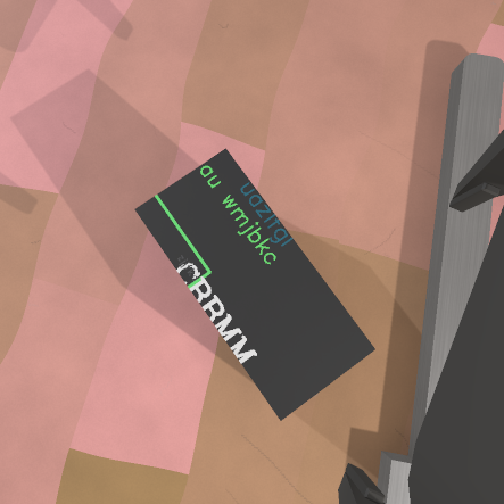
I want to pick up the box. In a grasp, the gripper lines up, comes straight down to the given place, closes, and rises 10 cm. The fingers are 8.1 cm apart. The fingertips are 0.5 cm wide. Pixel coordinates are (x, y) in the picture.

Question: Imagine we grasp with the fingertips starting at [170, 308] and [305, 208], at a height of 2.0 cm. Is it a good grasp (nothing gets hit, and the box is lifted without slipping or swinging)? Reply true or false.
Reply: true
